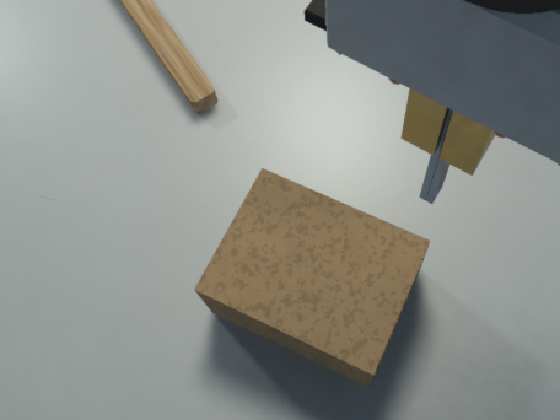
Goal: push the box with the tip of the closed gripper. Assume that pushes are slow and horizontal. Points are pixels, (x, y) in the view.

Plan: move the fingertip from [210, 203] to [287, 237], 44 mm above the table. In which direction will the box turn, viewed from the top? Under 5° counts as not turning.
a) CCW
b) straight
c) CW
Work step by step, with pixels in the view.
In the view, it goes mostly right.
The center of mass is at [315, 278]. Projected to the push's height, it's at [315, 271].
The push's line passes above the center of mass.
Pushing right, above the center of mass, turns it clockwise.
Answer: c
